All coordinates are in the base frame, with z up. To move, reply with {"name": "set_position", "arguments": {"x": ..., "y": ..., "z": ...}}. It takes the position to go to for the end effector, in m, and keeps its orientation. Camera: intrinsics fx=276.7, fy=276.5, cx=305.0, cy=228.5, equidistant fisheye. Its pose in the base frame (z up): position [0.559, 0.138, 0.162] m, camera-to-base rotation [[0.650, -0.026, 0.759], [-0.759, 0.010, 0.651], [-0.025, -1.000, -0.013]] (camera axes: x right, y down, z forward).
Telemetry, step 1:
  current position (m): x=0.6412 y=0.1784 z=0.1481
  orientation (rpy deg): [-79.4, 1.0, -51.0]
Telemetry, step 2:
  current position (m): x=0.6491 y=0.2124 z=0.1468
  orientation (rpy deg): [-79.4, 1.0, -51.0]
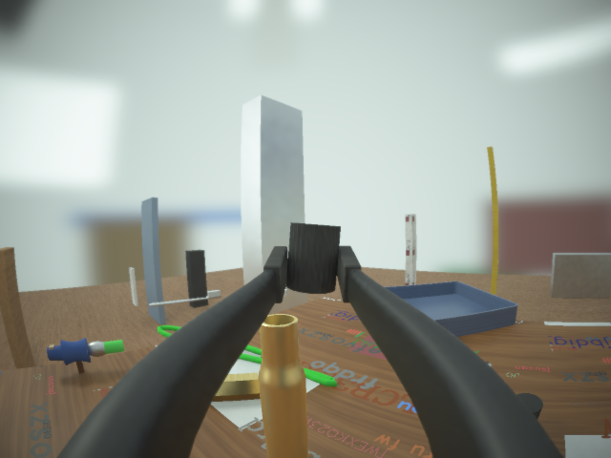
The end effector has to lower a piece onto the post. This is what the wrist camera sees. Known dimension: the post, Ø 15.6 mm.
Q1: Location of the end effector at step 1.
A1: x=0.6412 y=0.1784 z=0.1481

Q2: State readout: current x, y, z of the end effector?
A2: x=0.6491 y=0.2124 z=0.1468
